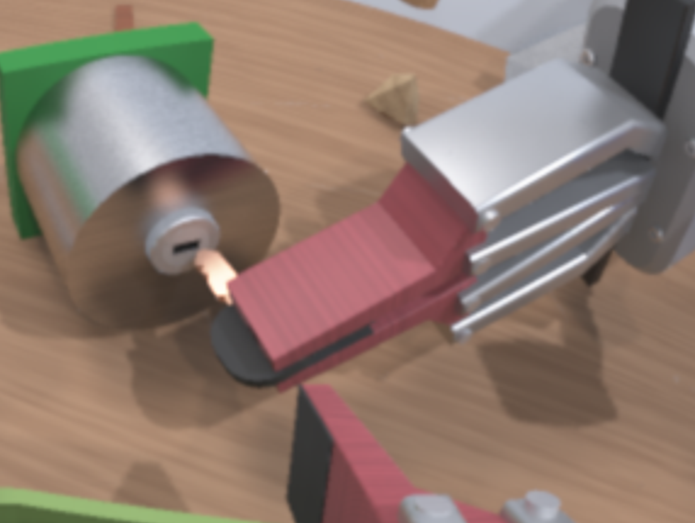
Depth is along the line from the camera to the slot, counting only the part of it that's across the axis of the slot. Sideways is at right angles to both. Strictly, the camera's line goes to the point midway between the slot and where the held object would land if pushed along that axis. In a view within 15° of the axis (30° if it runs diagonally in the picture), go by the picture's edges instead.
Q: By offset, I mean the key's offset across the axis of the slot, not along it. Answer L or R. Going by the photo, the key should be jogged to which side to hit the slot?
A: L

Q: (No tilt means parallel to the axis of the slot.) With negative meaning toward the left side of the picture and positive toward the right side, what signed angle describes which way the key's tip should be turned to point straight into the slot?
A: +4°

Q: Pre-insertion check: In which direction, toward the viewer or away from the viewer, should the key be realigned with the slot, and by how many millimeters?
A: Toward the viewer, 4 mm

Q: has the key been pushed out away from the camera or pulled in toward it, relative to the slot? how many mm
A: pushed out away from the camera, 4 mm
